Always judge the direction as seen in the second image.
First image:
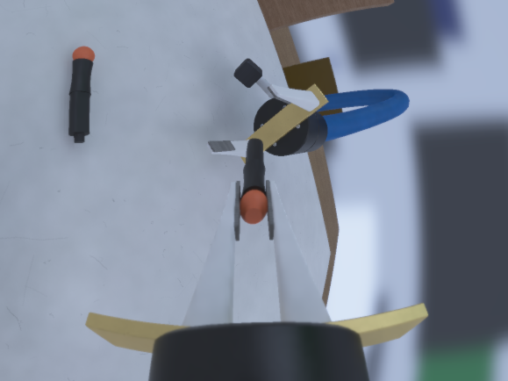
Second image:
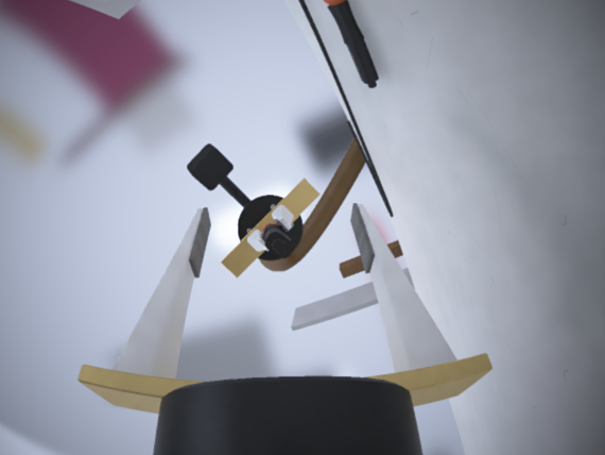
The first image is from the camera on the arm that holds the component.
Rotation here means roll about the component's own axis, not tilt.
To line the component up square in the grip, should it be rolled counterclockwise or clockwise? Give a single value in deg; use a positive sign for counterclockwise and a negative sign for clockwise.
-10
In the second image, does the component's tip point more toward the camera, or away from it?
toward
